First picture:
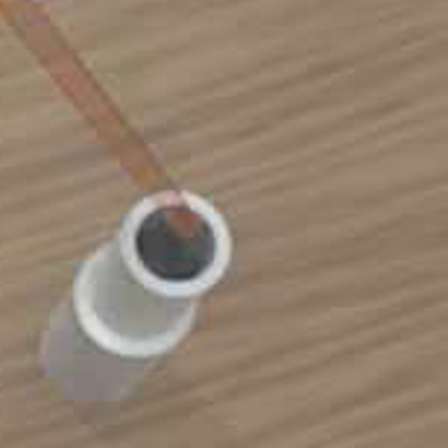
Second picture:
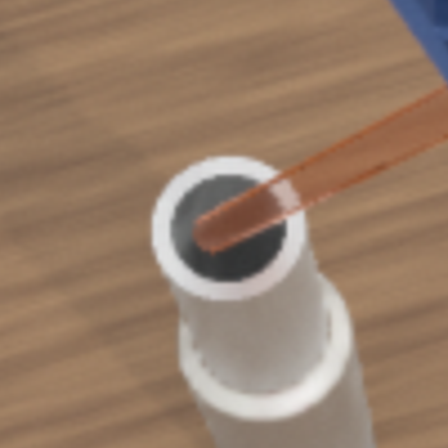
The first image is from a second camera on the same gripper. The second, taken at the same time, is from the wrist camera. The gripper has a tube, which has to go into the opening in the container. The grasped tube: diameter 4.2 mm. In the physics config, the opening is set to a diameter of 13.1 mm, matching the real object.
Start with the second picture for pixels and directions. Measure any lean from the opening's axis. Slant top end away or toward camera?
away

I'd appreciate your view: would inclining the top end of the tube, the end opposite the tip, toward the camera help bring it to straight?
No

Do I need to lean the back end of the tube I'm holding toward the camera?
No.

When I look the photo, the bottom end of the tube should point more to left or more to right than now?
right

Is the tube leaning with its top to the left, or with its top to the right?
Top to the right

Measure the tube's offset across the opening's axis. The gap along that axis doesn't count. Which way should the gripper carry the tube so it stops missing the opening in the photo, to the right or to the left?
It should carry it to the right.

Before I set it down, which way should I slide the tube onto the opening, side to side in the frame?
Right

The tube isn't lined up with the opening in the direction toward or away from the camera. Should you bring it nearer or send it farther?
Farther
